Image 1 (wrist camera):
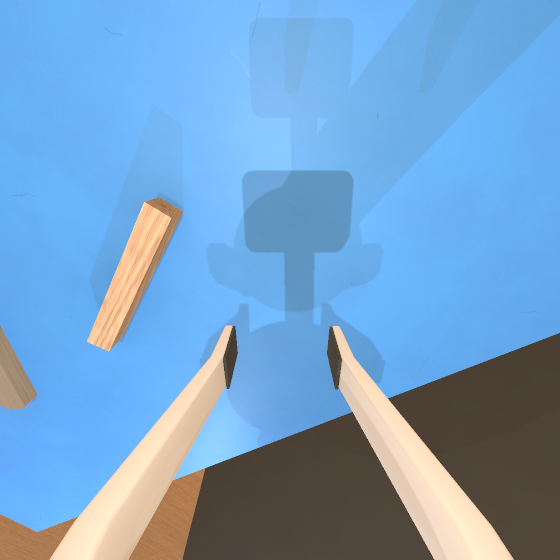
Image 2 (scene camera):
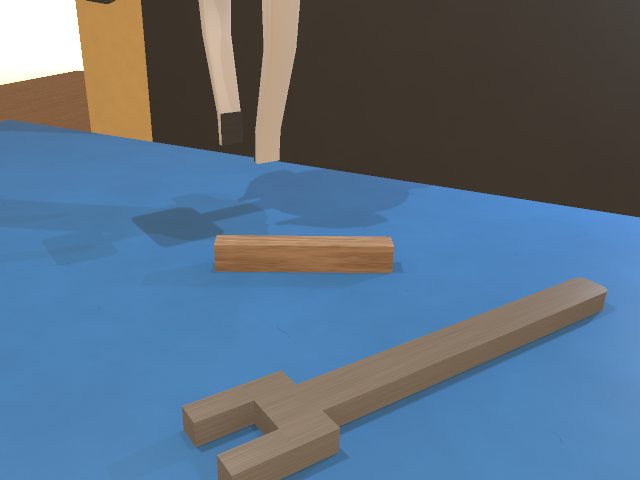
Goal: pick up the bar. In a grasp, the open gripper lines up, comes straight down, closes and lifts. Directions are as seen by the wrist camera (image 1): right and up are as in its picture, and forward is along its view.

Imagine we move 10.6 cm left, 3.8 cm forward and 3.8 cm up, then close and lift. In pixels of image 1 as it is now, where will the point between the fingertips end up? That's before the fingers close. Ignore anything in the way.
[135, 274]

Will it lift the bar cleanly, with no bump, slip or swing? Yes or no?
Yes
